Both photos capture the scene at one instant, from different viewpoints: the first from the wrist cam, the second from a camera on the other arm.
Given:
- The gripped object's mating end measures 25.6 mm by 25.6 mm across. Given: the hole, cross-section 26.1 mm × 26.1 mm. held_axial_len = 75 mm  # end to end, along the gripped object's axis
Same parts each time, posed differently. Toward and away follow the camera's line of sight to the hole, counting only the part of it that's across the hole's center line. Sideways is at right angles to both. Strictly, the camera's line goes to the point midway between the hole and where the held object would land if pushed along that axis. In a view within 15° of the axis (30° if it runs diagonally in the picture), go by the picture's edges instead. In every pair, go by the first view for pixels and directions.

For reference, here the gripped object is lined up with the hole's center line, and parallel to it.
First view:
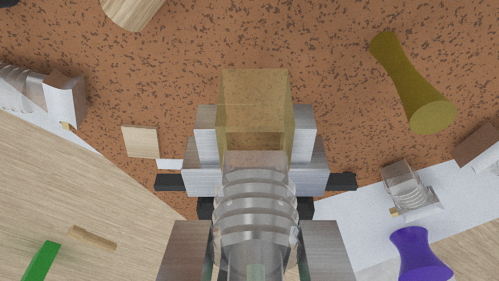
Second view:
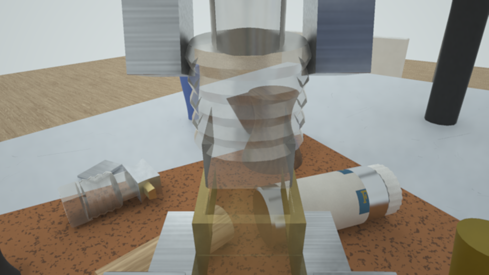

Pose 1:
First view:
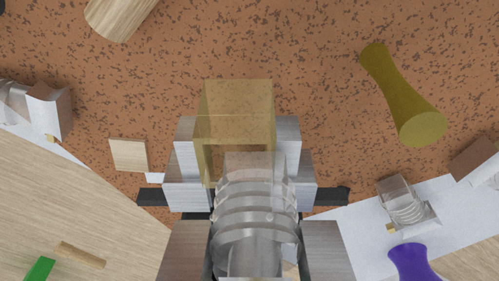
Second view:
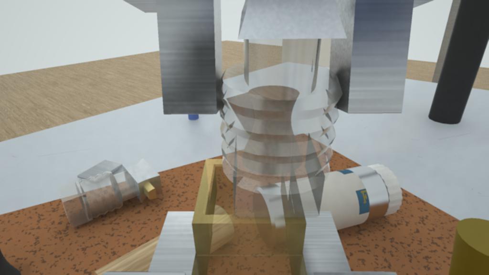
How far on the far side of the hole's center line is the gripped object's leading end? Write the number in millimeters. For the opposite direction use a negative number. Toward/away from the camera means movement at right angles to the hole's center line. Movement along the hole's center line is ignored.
2.5
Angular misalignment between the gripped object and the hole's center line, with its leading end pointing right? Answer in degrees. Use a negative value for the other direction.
0
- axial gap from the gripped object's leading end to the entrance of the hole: 0.2 mm

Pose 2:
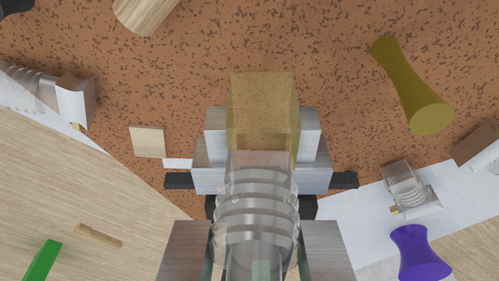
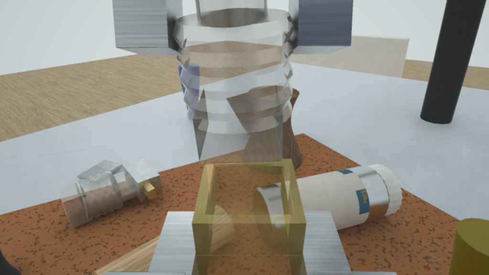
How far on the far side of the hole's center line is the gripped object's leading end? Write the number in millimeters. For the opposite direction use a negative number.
-6.4
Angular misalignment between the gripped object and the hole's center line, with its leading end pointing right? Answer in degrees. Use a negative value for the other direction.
2
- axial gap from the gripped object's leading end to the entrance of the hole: 14.2 mm

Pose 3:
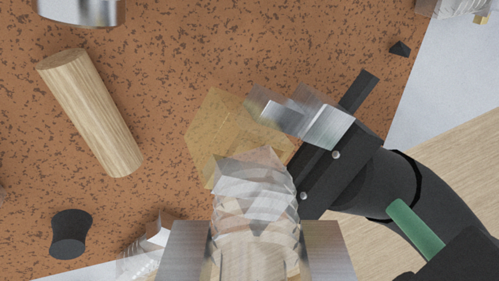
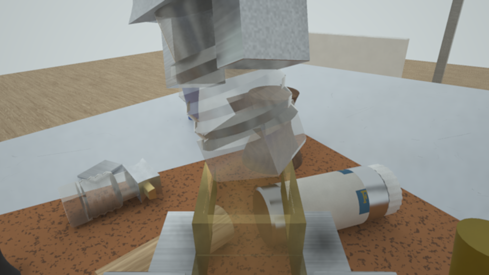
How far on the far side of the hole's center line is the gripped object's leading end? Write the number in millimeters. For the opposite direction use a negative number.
-6.4
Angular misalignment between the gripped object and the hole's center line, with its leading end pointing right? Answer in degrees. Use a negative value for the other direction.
25
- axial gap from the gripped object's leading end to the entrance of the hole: 7.5 mm

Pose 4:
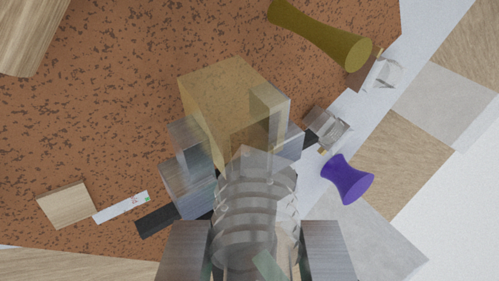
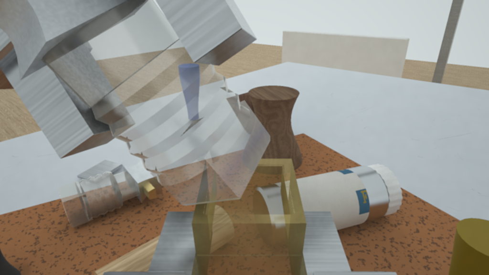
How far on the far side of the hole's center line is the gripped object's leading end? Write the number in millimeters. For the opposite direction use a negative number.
1.3
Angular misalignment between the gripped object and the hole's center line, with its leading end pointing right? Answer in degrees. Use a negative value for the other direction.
30
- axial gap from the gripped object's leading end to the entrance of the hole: 9.1 mm
